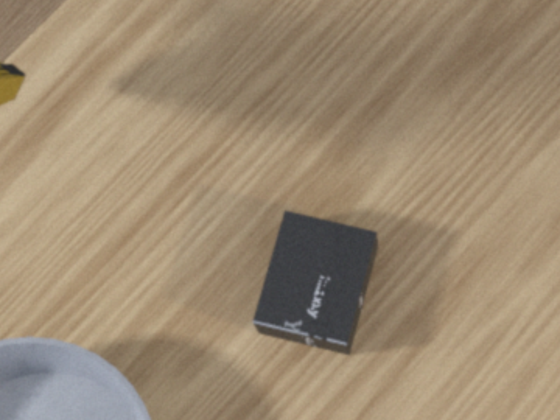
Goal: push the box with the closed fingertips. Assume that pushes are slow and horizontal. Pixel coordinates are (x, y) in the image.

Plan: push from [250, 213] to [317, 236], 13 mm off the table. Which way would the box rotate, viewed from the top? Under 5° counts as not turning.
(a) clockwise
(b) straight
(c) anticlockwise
a
